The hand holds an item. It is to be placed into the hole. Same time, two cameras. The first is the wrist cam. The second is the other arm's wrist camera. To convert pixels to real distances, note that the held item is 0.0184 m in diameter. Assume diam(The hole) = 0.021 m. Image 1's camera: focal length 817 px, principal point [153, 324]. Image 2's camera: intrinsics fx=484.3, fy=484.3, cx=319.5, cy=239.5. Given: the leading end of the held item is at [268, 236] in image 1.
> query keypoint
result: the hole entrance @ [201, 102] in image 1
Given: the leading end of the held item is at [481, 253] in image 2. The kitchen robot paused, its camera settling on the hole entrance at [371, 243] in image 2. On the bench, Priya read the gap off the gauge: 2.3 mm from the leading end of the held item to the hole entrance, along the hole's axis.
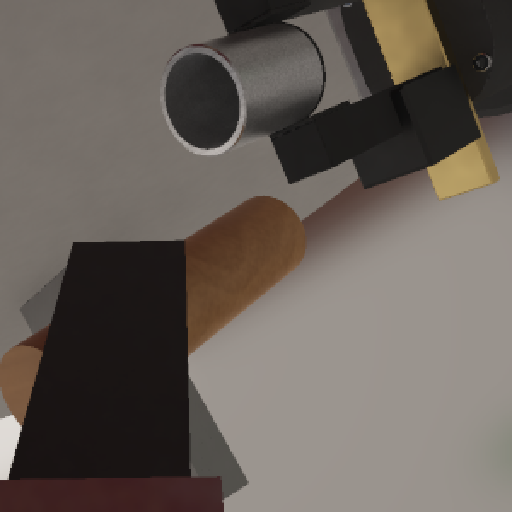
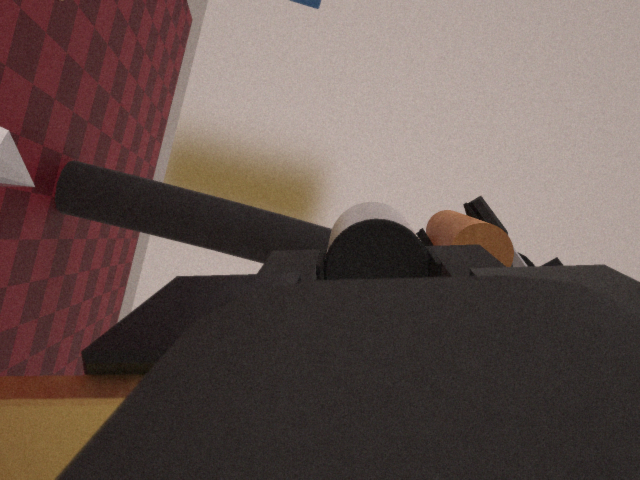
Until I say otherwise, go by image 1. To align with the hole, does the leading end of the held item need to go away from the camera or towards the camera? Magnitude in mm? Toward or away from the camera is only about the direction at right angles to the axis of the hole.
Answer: 4.7 mm away
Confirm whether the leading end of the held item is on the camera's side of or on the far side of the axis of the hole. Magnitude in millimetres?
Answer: 4.7 mm to the camera's side
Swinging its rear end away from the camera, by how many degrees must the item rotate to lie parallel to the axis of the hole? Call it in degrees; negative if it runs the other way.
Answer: 5
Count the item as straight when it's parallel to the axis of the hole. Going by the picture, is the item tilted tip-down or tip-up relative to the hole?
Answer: tip-up
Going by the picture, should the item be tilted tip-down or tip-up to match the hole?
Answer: tip-down
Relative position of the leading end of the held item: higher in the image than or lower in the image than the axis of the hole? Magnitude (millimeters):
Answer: 32.4 mm lower
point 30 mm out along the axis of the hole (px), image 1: [105, 135]
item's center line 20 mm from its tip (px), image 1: [220, 270]
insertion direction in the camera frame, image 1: [0.66, -0.39, 0.65]
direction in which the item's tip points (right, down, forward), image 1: [0.57, -0.42, 0.71]
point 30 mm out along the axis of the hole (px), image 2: [367, 225]
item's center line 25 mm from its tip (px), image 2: [466, 243]
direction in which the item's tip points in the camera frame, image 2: [-0.12, 0.11, -0.99]
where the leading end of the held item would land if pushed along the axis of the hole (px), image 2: [483, 255]
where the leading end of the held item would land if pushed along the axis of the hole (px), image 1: [274, 233]
